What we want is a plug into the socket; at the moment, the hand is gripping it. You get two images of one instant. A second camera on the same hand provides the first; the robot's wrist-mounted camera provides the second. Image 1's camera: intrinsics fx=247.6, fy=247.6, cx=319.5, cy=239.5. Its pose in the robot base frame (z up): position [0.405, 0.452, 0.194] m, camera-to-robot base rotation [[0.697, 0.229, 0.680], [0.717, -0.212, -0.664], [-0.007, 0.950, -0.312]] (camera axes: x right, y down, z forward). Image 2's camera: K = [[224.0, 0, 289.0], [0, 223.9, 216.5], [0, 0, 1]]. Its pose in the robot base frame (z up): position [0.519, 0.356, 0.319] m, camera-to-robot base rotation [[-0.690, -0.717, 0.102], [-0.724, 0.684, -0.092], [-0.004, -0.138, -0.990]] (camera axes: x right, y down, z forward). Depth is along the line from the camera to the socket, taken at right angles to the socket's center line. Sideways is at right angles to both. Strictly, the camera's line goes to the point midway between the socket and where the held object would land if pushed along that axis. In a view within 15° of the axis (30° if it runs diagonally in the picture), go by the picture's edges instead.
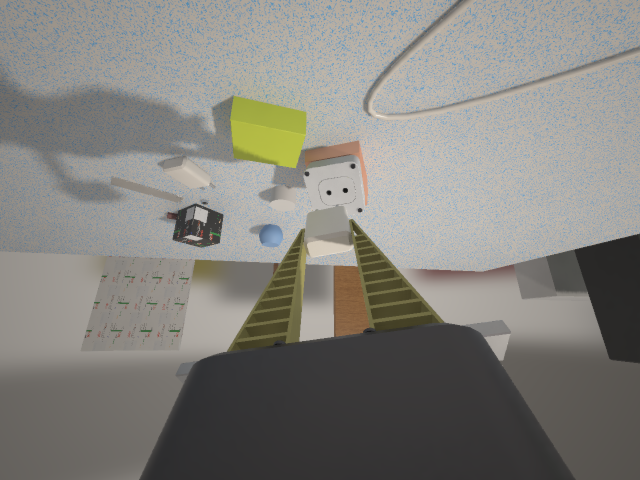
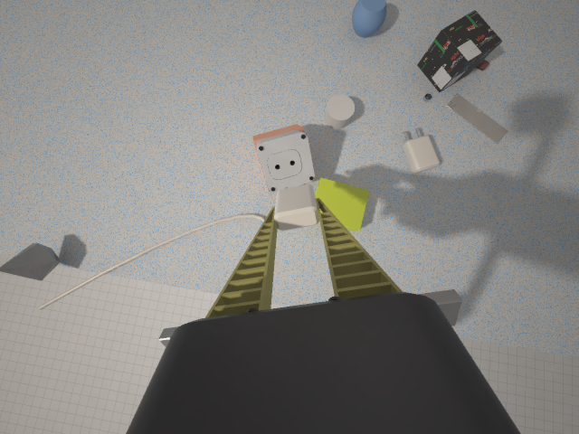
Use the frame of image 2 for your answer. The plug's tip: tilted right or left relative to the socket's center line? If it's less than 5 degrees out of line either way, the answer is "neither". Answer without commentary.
Right
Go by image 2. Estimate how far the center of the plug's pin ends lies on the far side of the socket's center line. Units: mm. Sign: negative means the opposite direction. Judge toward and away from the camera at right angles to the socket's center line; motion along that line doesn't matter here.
8
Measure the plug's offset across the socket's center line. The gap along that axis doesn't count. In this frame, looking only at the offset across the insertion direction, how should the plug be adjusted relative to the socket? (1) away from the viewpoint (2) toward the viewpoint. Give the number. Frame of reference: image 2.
2
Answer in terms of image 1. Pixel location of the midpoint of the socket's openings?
[337, 191]
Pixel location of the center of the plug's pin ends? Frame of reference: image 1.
[327, 208]
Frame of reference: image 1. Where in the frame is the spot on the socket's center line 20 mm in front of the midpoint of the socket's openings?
[334, 199]
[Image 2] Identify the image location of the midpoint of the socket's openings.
[284, 165]
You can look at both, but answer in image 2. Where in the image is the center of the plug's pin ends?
[295, 187]
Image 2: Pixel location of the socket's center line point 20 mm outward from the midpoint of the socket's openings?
[287, 169]
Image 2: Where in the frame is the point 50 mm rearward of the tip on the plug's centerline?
[296, 211]
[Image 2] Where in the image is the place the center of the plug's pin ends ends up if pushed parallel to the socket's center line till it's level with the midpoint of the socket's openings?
[286, 171]
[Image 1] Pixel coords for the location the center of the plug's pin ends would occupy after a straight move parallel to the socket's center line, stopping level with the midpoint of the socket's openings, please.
[335, 184]
